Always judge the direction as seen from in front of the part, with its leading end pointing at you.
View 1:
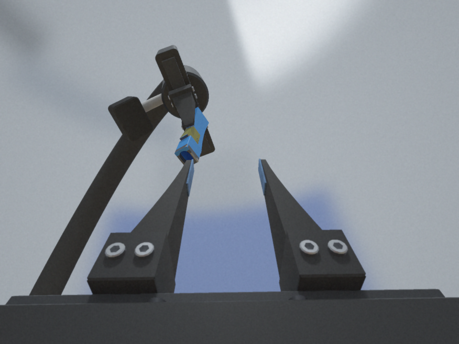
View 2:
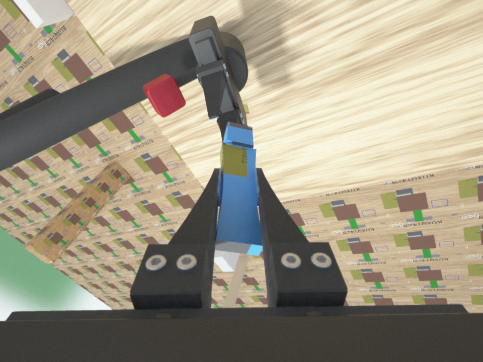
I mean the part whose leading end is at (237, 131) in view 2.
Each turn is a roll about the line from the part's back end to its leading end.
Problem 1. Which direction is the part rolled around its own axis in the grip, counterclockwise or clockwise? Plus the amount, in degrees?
counterclockwise, 14 degrees
